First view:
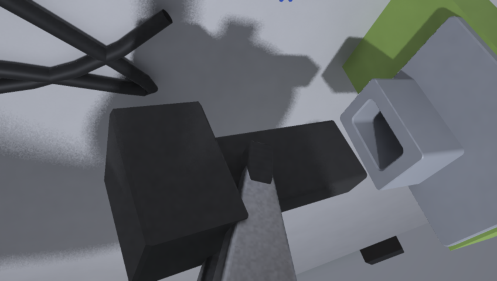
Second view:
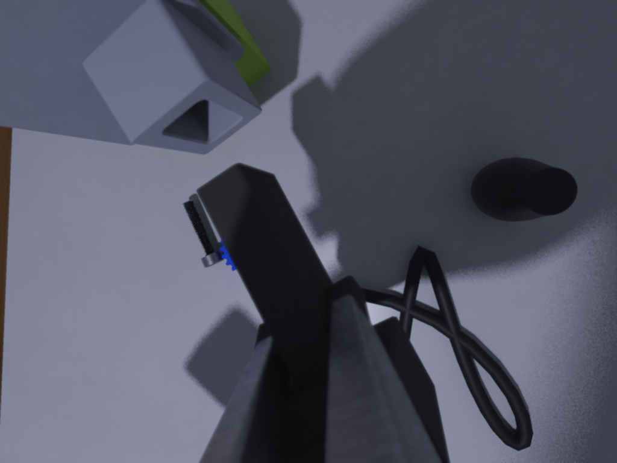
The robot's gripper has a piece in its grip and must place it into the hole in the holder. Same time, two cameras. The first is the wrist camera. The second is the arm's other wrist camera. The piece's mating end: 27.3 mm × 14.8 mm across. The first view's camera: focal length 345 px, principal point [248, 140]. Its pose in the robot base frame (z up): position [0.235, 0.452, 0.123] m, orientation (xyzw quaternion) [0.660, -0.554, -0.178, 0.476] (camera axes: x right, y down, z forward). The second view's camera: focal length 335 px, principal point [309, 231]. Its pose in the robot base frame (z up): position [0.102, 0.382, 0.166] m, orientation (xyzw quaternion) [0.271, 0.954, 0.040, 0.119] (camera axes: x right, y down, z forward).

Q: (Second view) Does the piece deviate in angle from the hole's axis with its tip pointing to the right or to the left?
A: Right
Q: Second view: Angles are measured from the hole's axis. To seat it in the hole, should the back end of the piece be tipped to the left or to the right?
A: right
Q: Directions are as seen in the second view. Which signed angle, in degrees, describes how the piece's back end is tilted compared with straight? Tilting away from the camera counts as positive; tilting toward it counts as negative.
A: -5.4°
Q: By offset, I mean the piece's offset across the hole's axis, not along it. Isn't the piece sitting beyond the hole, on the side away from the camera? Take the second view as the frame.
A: No
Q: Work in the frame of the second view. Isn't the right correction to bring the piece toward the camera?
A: No
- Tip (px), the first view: [339, 155]
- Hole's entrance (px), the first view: [375, 134]
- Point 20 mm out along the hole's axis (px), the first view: [339, 137]
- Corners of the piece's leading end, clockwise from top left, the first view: [332, 118], [368, 175], [346, 193], [314, 139]
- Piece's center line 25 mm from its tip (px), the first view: [290, 166]
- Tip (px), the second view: [239, 182]
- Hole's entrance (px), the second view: [206, 125]
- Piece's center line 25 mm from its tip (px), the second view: [278, 255]
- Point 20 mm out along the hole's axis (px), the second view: [239, 177]
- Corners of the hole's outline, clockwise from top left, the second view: [160, 133], [202, 99], [243, 118], [209, 144]
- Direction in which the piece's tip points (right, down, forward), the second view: [-0.47, -0.88, 0.09]
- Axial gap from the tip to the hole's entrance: 22.9 mm
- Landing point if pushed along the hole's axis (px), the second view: [198, 116]
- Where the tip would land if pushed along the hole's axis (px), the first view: [380, 151]
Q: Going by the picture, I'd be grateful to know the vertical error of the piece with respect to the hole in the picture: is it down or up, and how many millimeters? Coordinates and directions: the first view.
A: Down, 7.5 mm
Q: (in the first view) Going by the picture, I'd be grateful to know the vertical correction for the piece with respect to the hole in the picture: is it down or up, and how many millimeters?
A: Up, 7.5 mm
